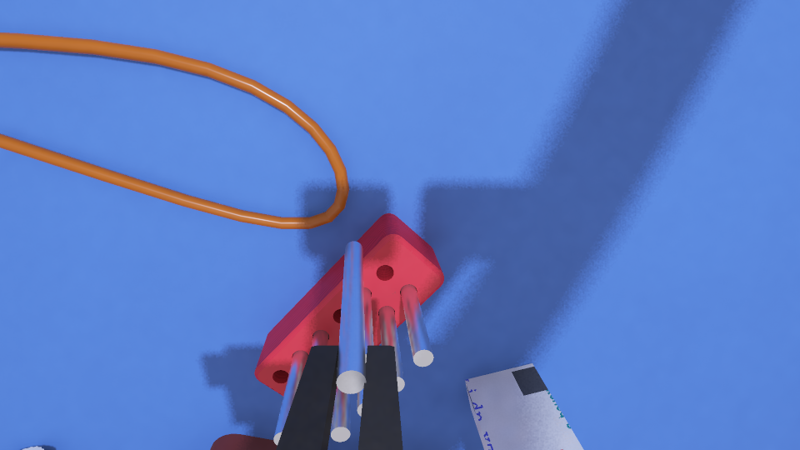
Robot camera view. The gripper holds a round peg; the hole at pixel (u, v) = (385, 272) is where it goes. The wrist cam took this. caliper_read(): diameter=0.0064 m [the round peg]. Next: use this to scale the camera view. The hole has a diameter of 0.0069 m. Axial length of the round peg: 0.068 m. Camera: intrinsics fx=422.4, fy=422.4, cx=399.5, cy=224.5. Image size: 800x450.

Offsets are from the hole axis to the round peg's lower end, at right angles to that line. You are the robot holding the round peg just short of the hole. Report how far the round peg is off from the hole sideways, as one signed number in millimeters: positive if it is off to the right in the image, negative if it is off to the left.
-11 mm
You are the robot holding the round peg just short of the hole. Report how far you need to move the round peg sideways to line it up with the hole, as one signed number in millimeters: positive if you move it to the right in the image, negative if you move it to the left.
+11 mm
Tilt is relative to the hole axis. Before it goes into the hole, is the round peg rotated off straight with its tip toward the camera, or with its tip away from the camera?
It's rotated with its tip toward the camera.
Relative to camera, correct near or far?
Far
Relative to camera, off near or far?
Near
